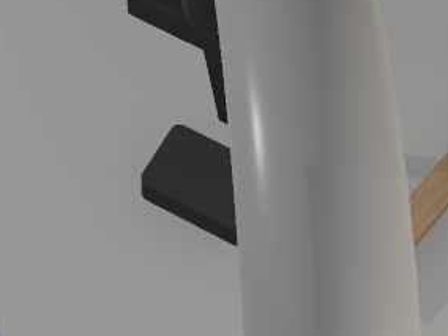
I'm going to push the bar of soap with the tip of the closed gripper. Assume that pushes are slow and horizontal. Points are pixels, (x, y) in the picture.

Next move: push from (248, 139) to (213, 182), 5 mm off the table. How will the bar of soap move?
It slides along with almost no turn.
